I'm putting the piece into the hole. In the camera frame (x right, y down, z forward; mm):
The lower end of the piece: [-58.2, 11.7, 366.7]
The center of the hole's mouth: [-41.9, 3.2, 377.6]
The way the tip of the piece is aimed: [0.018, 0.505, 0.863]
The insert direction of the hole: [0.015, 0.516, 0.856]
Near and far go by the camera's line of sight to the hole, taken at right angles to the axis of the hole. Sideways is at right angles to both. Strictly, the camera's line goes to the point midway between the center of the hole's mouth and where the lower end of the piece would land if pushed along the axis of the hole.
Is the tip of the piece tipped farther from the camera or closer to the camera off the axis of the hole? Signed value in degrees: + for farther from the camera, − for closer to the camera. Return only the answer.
1

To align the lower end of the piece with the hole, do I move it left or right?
Right

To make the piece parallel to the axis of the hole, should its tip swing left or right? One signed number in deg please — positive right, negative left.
0

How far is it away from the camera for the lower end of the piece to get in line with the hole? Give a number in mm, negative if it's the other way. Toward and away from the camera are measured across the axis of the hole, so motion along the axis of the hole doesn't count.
8
